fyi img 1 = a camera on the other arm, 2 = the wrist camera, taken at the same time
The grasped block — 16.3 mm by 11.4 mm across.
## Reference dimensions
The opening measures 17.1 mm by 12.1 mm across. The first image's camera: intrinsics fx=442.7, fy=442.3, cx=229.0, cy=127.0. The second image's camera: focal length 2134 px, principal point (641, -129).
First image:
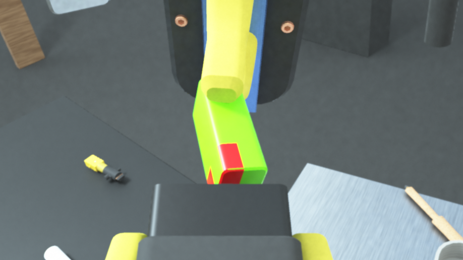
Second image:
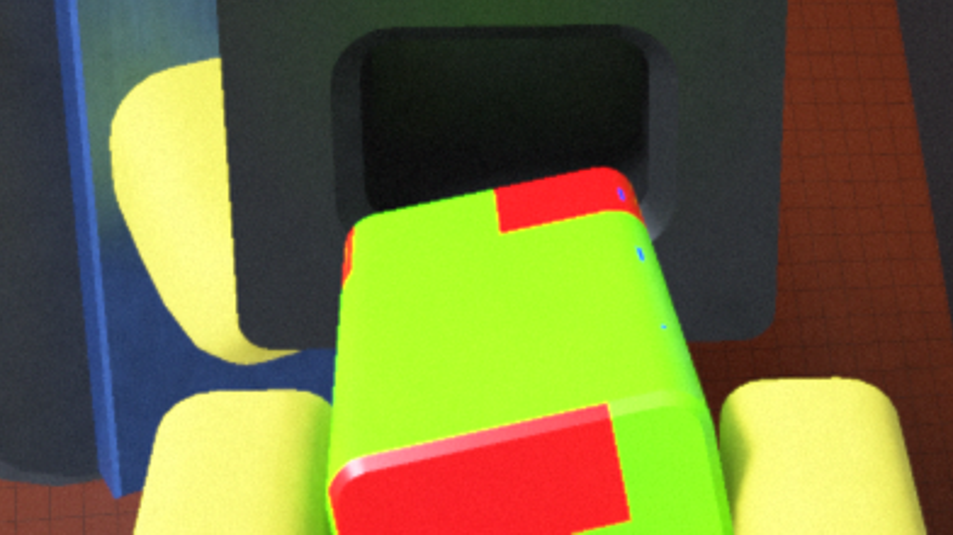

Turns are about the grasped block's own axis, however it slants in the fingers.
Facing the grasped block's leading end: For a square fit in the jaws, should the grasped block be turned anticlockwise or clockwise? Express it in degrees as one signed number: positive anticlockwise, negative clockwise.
11

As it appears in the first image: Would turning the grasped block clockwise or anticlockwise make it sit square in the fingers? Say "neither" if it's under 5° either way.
anticlockwise

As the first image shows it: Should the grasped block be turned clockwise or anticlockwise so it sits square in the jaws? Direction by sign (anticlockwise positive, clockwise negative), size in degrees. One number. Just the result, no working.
11
